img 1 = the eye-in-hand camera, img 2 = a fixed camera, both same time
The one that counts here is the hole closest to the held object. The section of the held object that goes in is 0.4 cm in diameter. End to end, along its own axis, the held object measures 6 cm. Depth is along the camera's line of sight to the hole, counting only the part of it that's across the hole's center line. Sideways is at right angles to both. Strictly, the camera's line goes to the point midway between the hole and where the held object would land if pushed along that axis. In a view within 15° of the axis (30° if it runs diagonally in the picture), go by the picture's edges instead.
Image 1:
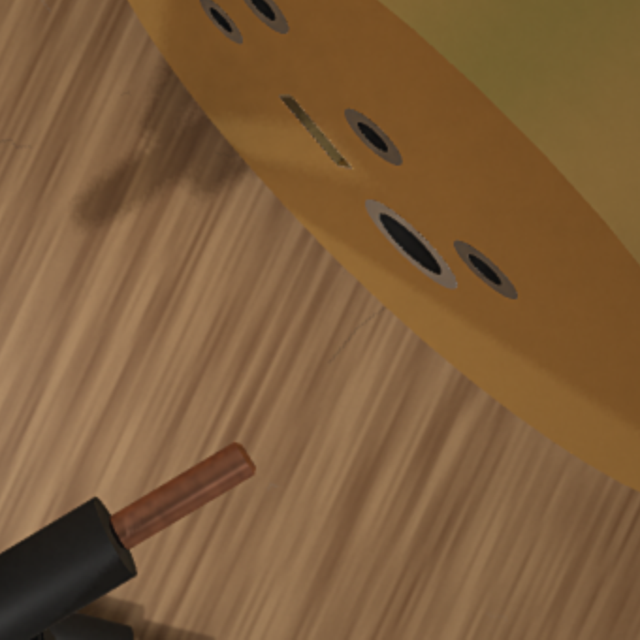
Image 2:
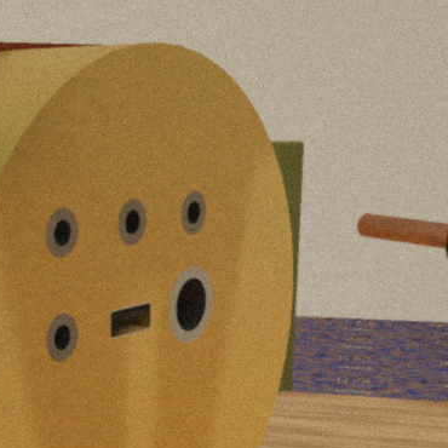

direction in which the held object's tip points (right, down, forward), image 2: [-0.61, -0.22, 0.76]
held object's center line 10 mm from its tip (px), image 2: [415, 231]
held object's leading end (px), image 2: [361, 224]

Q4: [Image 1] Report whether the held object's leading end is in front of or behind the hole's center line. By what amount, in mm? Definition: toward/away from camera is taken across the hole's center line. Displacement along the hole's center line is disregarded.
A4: 0 mm
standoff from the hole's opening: 34 mm
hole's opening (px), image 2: [193, 212]
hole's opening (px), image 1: [484, 269]
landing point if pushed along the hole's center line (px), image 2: [190, 212]

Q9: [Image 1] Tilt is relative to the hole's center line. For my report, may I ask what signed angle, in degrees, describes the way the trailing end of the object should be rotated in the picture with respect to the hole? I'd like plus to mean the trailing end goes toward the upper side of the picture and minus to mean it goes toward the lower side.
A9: -8°

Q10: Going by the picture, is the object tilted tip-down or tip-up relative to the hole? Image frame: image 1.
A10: tip-down
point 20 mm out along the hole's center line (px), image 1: [350, 380]
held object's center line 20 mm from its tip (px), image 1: [100, 544]
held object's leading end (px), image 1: [248, 455]
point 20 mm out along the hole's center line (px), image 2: [287, 218]
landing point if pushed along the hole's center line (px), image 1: [479, 263]

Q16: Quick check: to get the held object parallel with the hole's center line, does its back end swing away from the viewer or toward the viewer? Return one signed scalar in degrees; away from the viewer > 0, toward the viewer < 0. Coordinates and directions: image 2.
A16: 7
